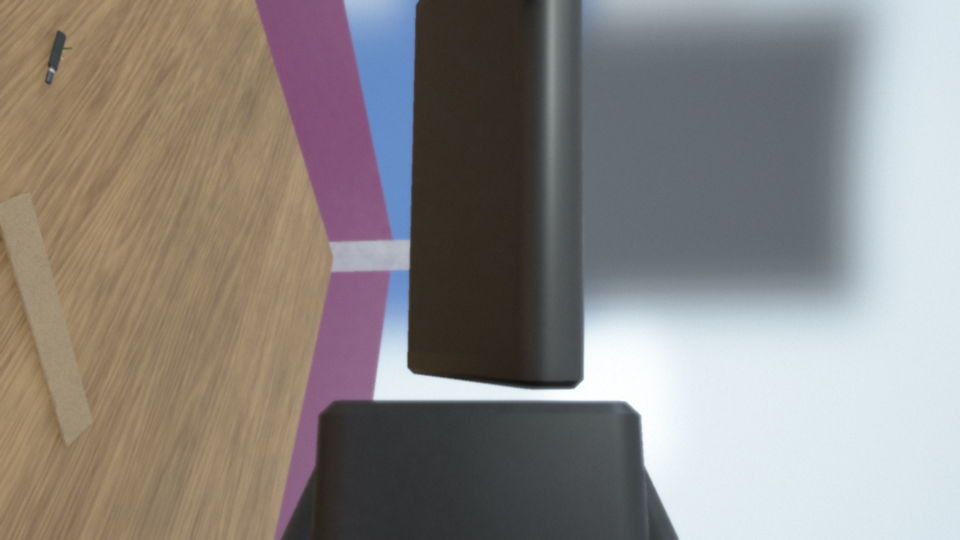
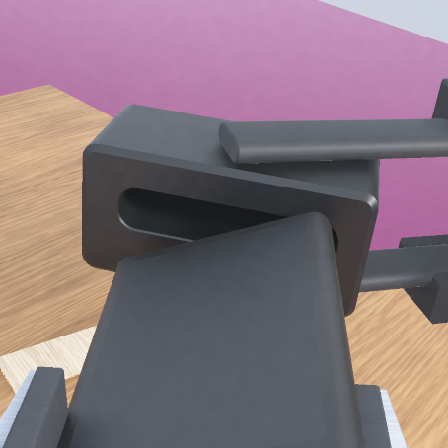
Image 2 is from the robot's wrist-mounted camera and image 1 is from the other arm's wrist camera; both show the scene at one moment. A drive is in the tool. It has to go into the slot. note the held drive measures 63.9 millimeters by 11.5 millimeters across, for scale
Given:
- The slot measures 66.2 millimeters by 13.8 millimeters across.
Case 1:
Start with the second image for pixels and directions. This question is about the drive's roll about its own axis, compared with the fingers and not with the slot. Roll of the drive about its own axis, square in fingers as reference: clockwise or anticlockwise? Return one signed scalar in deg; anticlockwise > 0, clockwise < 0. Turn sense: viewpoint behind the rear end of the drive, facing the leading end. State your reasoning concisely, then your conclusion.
Across its leading end, its midline runs from (125, 272) to (324, 224)
Square in the fingers, that would run from (118, 243) to (327, 254)
So it's rolled about 19° anticlockwise
Answer: +19
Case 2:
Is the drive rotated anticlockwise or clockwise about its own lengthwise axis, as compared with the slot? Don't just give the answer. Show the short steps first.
Across its leading end, its midline runs from (125, 272) to (324, 224)
Matched to the slot, that would run from (118, 236) to (326, 261)
So it's rolled about 23° anticlockwise
Answer: Anticlockwise
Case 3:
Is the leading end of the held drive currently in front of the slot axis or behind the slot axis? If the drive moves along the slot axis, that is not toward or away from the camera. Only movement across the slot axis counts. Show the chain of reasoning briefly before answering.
The second image: leading end at (222, 249), slot at (225, 227)
The first image: leading end at (478, 380), slot at (498, 414)
Let g be the gap along the axis, d the offset away from the second image's camera, and s the offset to the right in the second image
s ≈ 1.6 mm
In the second image it looks 6.2 mm out along the axis: 0.52 g + 0.85 d - 0.01 s = 6.2
In the first image it looks 6.4 mm out along the axis: 1.0 g - 0.01 d + 0.04 s = 6.4
Solving: g = 6.4 mm, d = 3.4 mm
Answer: Behind
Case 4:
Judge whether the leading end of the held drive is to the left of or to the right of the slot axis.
Right
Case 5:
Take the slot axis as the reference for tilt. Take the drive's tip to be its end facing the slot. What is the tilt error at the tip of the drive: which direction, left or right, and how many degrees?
Left, 8°
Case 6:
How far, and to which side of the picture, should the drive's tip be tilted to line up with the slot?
8° to the right
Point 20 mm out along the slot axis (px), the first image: (497, 311)
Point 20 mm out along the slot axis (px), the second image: (211, 262)
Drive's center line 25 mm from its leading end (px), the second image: (216, 299)
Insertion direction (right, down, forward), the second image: [0.18, -0.46, 0.87]
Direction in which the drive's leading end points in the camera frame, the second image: [0.04, -0.47, 0.88]
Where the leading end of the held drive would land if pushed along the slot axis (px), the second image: (227, 238)
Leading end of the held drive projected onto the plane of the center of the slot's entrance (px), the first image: (478, 414)
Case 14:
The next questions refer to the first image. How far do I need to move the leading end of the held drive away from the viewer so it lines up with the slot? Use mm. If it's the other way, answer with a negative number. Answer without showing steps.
+0.8
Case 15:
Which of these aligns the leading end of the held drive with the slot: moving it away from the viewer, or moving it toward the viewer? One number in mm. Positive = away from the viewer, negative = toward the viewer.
+0.8
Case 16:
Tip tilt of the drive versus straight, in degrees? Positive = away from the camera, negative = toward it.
+8°
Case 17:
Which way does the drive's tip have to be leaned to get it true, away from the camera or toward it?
Toward
